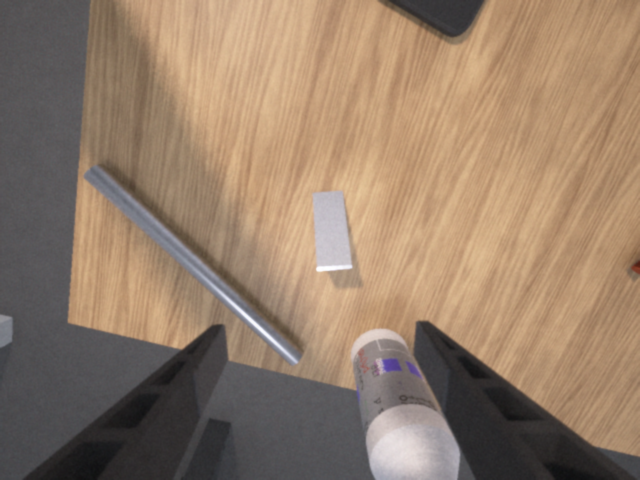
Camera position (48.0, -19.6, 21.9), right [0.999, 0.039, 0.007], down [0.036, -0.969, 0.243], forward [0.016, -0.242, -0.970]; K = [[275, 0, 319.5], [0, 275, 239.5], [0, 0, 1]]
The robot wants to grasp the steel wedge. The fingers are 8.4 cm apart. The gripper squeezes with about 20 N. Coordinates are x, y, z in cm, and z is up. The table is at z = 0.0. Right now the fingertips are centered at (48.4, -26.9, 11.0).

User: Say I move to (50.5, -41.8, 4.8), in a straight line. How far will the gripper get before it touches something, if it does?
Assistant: About 6.0 cm
